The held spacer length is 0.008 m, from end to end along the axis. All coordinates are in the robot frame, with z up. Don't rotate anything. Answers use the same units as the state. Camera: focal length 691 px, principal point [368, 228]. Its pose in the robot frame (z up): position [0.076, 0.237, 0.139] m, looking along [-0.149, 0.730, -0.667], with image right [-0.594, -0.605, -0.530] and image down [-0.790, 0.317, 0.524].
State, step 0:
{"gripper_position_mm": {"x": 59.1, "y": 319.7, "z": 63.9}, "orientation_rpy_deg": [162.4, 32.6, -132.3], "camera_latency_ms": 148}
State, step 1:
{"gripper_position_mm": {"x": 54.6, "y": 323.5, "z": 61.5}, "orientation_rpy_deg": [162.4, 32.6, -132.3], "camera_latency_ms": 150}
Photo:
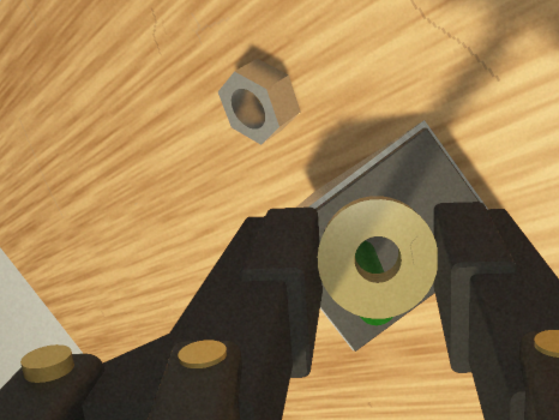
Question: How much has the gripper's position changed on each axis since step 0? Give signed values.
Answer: {"x": -4.5, "y": 3.8, "z": -2.4}

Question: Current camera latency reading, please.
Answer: 150 ms

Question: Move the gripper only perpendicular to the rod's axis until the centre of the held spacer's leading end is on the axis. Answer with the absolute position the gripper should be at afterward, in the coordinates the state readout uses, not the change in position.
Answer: {"x": 46.6, "y": 327.5, "z": 65.6}
